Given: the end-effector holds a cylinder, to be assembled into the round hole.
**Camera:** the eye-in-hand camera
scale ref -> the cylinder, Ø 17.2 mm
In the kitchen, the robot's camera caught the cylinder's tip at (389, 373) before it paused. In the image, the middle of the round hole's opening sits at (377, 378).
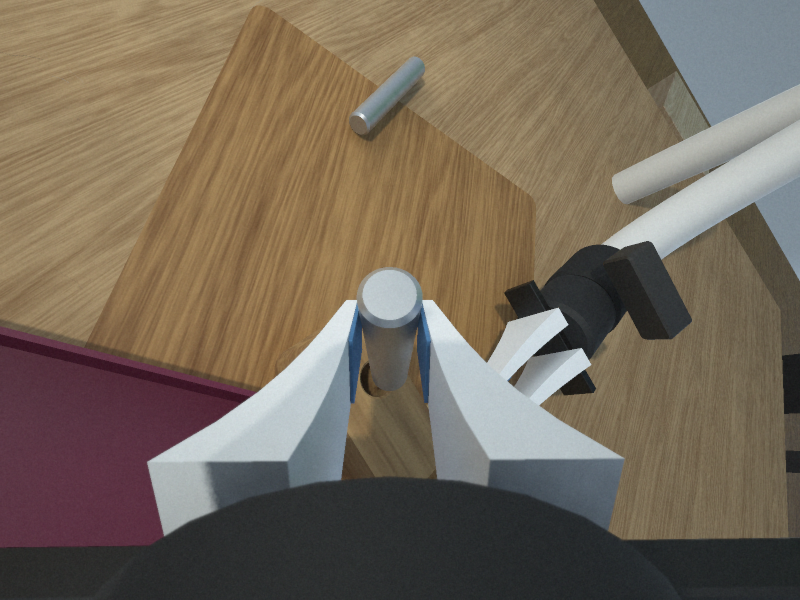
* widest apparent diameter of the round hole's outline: 37 px
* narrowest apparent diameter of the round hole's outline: 31 px
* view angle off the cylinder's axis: 12°
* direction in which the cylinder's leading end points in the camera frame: [-0.02, 0.37, 0.93]
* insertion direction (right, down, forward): [-0.57, 0.25, 0.78]
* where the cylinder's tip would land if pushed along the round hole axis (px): (375, 376)
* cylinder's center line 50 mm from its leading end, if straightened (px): (460, 359)

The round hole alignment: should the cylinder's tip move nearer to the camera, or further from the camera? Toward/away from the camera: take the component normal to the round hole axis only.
further

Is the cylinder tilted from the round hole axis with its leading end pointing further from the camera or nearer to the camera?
further

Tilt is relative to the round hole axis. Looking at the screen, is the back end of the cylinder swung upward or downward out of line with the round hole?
upward
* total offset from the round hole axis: 1.7 mm
